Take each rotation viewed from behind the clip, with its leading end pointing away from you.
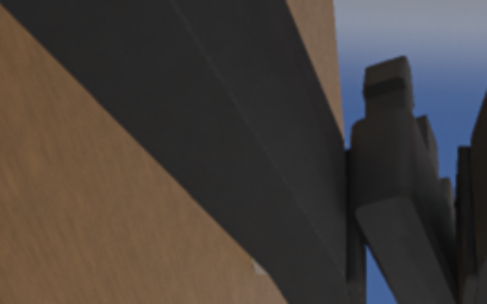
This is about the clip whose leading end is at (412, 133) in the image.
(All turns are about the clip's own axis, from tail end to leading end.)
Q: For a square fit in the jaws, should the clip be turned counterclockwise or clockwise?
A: Clockwise
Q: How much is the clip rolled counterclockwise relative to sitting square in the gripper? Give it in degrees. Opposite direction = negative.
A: 17
